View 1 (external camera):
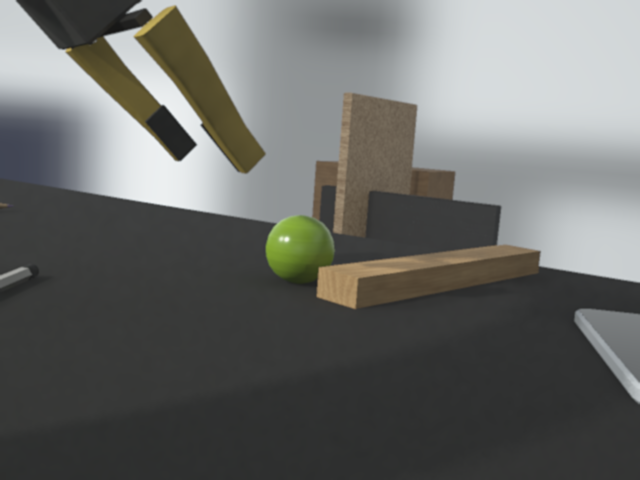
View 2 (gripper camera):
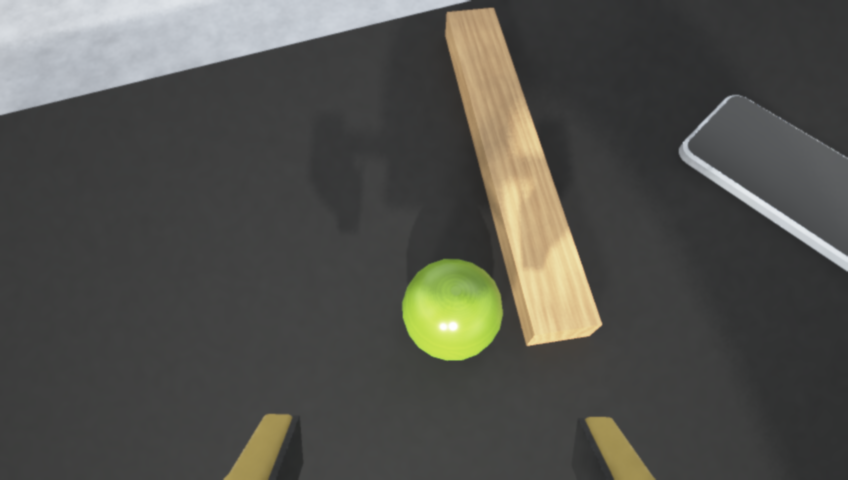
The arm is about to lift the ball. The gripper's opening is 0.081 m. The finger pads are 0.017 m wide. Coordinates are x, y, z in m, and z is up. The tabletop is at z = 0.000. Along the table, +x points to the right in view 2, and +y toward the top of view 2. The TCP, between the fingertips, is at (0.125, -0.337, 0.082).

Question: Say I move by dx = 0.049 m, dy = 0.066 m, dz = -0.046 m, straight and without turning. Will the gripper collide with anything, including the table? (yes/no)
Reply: yes

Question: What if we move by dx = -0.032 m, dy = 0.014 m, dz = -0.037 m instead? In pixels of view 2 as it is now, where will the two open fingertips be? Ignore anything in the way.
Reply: (243, 407) and (456, 409)

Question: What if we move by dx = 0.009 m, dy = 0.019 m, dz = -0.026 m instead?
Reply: (347, 387) and (568, 389)

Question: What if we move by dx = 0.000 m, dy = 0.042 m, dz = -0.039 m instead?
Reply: (334, 337) and (531, 339)

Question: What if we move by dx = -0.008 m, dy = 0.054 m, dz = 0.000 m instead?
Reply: (297, 270) and (528, 273)

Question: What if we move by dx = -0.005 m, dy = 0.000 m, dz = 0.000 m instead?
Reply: (286, 438) and (558, 441)
